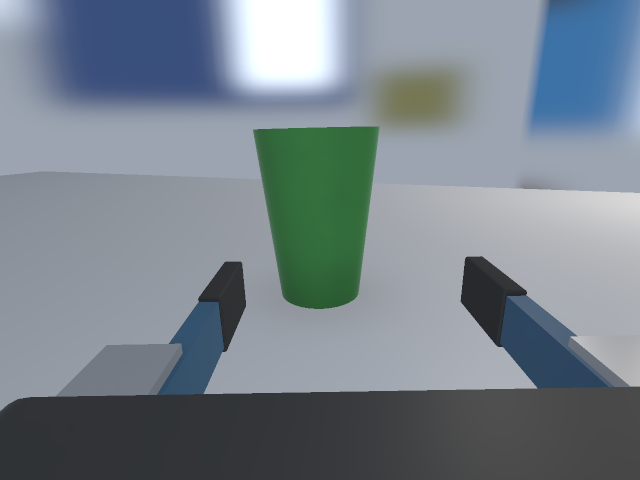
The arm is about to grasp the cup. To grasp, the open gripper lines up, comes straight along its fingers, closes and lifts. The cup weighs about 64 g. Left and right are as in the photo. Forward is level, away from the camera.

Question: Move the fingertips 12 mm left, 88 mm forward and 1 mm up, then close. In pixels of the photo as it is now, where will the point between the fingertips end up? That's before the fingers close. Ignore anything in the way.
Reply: (319, 220)

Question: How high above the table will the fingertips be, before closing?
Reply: 49 mm

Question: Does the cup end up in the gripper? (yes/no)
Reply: yes

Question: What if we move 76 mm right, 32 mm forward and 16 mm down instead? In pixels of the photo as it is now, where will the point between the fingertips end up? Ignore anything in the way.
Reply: (515, 281)

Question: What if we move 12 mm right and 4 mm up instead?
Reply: (387, 271)
